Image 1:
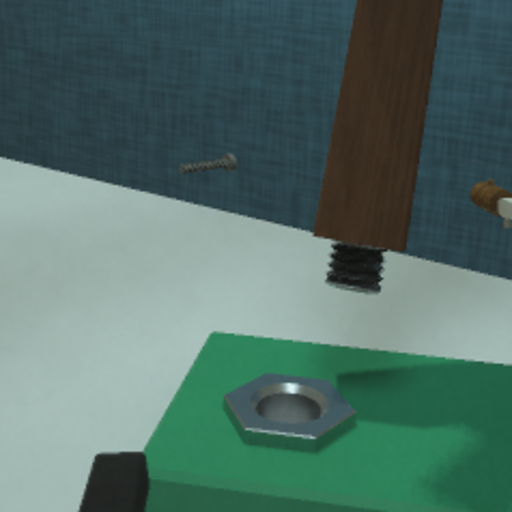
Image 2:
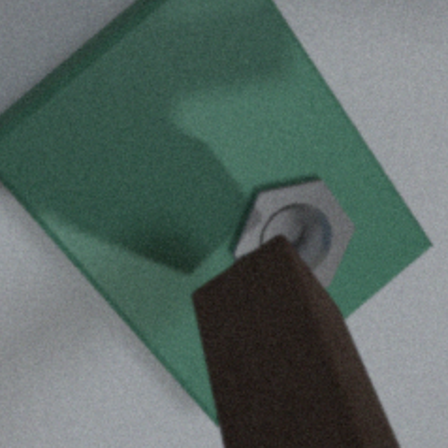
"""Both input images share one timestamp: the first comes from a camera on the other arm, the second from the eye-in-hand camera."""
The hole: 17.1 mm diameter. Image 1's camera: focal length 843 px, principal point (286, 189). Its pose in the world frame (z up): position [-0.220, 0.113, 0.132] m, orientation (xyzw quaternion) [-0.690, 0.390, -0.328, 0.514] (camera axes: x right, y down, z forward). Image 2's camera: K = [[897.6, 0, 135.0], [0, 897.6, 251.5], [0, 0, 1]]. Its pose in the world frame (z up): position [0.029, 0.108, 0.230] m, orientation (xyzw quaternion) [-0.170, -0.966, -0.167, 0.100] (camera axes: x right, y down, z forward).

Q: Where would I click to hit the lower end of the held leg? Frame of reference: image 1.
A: (352, 287)
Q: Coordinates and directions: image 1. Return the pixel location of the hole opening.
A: (289, 402)
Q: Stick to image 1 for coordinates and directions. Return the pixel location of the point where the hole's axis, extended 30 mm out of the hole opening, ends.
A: (295, 295)
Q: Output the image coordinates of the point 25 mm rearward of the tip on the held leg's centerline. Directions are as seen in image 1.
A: (367, 196)
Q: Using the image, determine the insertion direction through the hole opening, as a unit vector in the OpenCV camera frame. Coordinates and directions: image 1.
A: [-0.05, 0.97, 0.26]
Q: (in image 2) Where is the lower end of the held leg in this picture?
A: (258, 280)
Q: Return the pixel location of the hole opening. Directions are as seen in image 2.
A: (295, 241)
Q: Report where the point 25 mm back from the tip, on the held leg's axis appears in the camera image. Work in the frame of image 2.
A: (274, 330)
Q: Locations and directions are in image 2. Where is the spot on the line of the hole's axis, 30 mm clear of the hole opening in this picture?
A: (349, 277)
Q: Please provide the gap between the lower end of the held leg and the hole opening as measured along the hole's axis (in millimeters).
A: 27
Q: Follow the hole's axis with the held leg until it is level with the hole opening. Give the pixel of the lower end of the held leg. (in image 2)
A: (218, 246)
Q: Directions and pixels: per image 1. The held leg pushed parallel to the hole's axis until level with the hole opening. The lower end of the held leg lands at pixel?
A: (345, 378)
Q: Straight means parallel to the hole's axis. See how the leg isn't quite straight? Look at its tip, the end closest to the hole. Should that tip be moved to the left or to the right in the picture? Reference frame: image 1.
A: Right
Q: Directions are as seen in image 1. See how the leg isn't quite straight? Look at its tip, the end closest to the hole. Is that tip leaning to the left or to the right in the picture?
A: Left
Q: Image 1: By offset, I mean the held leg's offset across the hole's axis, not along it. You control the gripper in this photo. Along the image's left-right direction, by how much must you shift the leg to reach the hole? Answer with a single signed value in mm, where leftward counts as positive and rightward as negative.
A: +15 mm
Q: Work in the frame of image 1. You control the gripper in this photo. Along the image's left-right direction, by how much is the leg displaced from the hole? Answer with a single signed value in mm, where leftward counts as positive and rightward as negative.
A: -15 mm
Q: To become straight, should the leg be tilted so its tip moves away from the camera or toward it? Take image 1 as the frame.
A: It should be tilted so its tip moves away from the camera.
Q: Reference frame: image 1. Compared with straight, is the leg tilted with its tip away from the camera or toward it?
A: It's tilted with its tip toward the camera.
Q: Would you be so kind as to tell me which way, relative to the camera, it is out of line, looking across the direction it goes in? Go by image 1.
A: Away from the camera
